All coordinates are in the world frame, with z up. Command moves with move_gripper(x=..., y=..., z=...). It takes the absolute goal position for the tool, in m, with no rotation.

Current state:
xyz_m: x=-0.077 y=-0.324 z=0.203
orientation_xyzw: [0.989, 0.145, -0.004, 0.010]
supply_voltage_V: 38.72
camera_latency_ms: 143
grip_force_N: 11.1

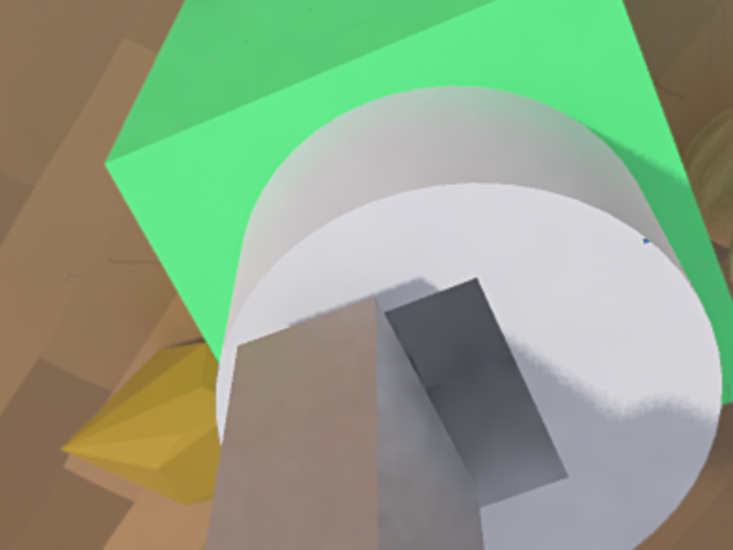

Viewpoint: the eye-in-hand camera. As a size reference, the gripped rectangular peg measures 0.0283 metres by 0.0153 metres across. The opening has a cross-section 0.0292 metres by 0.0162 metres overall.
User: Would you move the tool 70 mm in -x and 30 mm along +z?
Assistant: move_gripper(x=-0.147, y=-0.324, z=0.233)
